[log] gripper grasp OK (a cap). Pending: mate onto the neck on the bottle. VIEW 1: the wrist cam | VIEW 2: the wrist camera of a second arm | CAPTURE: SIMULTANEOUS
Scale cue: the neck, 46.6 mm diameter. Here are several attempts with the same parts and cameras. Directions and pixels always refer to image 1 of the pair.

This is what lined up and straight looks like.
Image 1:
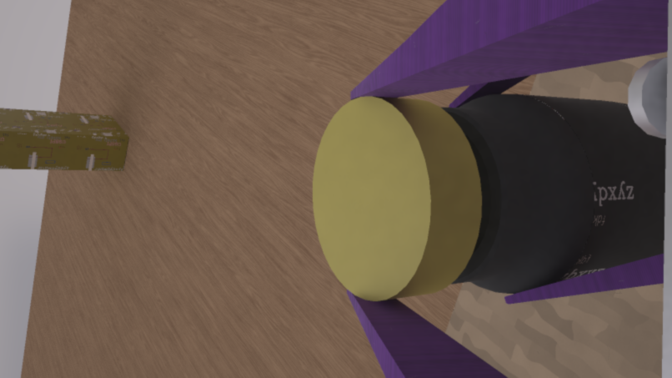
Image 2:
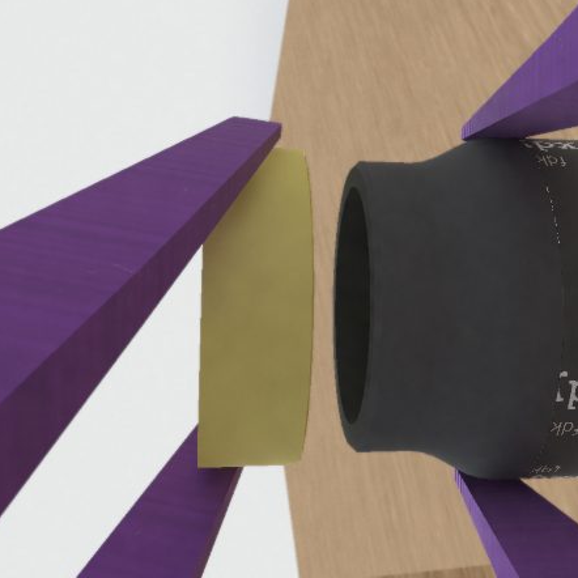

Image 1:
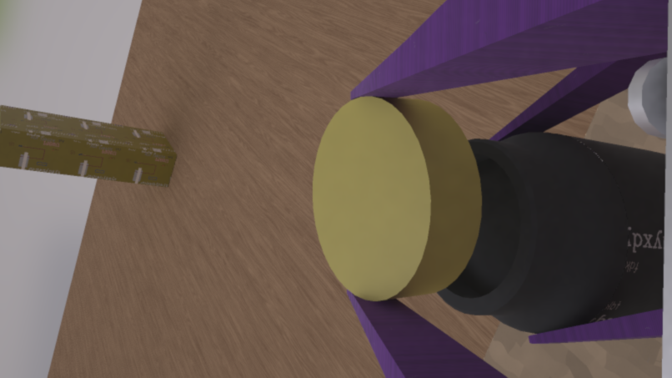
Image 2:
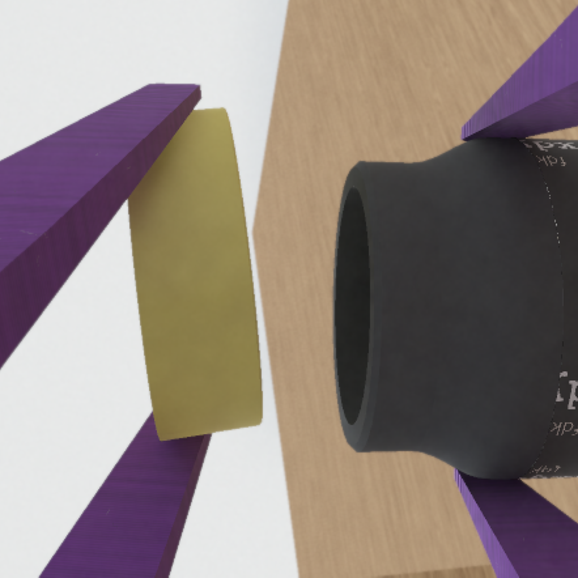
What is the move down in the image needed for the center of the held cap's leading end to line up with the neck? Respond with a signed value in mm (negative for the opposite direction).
6.0

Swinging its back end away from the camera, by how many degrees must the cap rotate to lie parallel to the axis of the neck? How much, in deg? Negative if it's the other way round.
4

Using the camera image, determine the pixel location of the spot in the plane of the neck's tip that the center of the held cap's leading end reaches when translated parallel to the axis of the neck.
[464, 201]

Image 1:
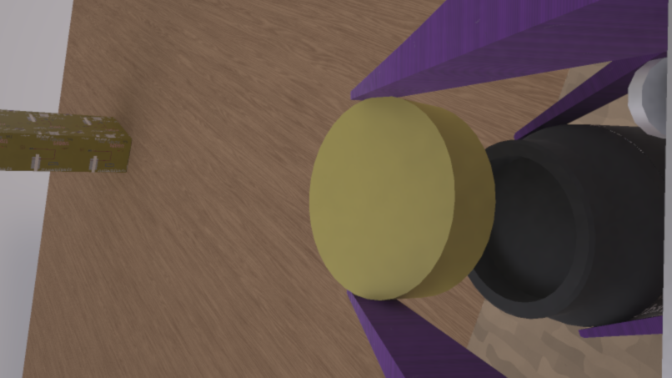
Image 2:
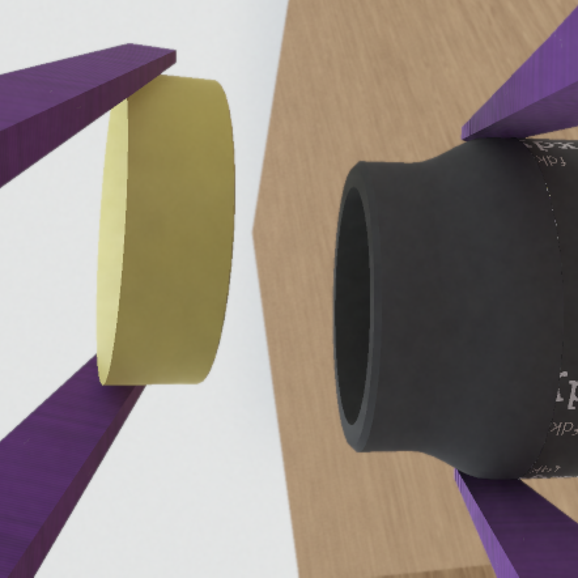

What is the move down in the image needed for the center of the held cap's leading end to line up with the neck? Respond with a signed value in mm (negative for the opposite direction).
8.9

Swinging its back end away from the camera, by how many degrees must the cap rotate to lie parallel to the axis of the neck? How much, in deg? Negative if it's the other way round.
9

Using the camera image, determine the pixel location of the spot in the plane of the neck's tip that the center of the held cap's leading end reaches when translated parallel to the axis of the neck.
[479, 196]
